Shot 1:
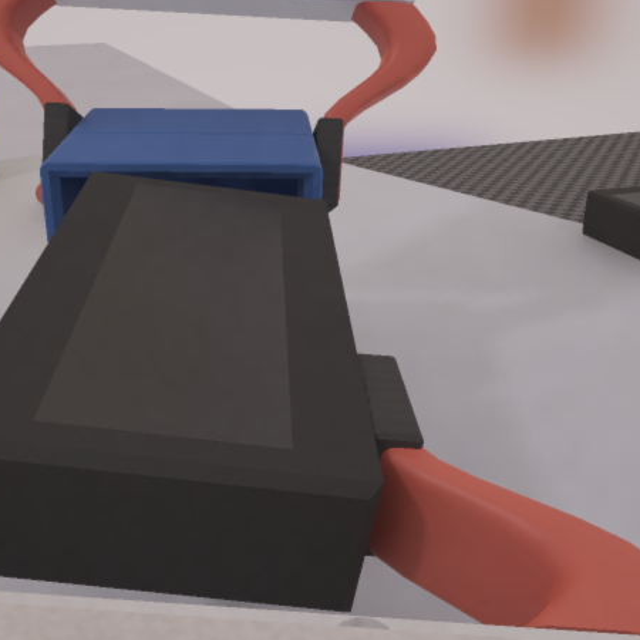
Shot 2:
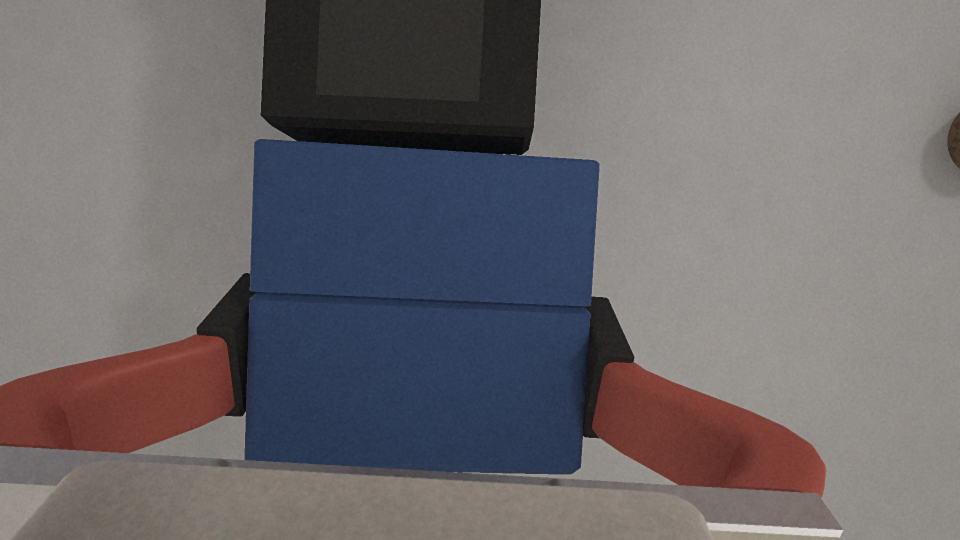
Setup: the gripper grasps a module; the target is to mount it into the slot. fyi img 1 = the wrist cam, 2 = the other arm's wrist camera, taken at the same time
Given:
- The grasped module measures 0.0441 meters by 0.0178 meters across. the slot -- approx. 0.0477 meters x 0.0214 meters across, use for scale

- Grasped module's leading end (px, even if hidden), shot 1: (205, 227)
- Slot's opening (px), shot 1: (182, 232)
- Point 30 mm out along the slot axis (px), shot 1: (167, 294)
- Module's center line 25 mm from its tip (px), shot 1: (196, 281)
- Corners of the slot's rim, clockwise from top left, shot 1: (57, 179), (304, 181), (300, 283), (68, 281)
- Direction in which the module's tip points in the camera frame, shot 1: [0.02, -0.46, 0.89]
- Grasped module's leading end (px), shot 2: (404, 141)
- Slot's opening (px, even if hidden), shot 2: (431, 162)
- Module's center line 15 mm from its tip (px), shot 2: (409, 55)
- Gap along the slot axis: 3.1 mm
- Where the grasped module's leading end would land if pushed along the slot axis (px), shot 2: (403, 158)
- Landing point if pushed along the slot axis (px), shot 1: (206, 222)
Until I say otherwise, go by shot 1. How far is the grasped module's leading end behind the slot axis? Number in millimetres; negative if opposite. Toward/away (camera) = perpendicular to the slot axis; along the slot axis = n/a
-3.2
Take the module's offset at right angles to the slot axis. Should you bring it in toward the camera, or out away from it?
Out away from it
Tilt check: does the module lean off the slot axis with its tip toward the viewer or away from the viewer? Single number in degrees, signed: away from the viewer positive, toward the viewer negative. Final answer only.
-1.5
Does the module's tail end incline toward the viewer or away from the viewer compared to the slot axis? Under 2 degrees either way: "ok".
ok
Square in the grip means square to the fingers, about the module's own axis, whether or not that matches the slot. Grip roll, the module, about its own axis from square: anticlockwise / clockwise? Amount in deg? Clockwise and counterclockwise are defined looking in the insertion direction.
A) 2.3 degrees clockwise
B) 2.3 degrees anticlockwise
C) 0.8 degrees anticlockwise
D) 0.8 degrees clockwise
A
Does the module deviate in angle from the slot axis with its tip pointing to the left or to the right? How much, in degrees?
0.0 degrees
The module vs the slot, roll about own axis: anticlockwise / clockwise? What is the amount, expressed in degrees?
Clockwise, 6.9 degrees
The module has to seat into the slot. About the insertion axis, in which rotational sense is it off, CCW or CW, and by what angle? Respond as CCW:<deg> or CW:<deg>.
CW:6.9
